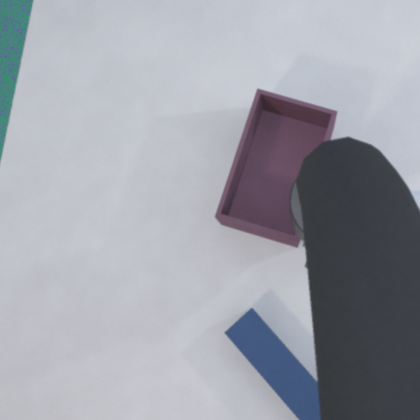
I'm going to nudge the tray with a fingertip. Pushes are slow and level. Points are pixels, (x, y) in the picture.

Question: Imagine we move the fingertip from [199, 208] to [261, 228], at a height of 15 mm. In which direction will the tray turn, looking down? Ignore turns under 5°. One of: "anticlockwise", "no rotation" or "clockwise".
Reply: anticlockwise
